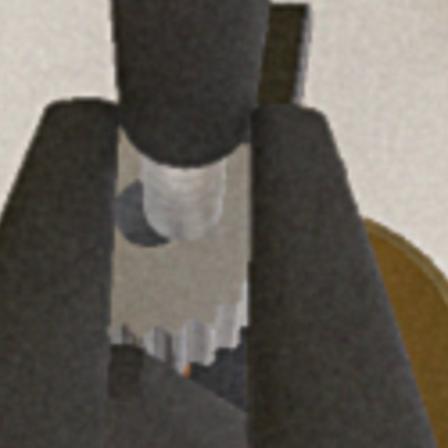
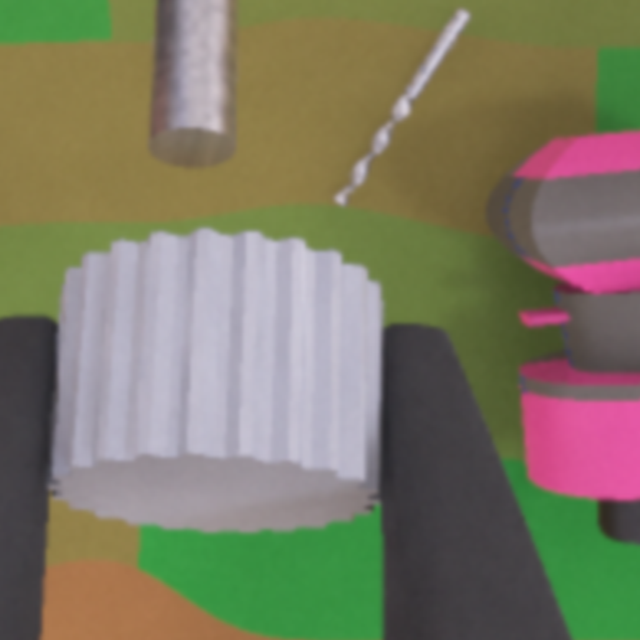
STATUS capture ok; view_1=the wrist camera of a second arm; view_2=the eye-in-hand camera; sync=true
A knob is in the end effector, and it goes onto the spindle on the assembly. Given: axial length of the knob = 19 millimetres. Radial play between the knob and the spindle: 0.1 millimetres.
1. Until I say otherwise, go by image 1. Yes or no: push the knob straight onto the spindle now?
No. Move the knob 3.6 mm right and 3.8 mm to the near side. Then slide it straight on.
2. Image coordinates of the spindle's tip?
[182, 203]
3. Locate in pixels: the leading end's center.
[150, 212]
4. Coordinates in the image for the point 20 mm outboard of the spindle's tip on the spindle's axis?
[180, 259]
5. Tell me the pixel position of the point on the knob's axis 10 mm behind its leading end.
[152, 240]
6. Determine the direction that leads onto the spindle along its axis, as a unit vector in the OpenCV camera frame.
[0.01, -0.32, -0.95]
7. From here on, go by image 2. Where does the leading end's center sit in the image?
[222, 297]
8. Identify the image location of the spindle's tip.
[192, 148]
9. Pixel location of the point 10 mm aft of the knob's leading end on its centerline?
[217, 398]
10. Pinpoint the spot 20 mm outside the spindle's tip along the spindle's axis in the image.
[185, 345]
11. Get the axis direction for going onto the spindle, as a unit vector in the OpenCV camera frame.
[0.03, -0.97, 0.26]
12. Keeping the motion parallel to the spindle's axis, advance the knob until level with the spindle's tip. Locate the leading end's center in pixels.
[224, 168]
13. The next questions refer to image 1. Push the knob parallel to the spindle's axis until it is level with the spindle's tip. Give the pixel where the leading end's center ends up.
[148, 170]
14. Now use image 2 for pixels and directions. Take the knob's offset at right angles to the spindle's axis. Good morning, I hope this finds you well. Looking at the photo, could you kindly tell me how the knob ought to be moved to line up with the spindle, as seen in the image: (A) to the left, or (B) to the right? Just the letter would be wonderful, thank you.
A
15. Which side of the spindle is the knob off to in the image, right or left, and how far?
Right, 3.2 mm
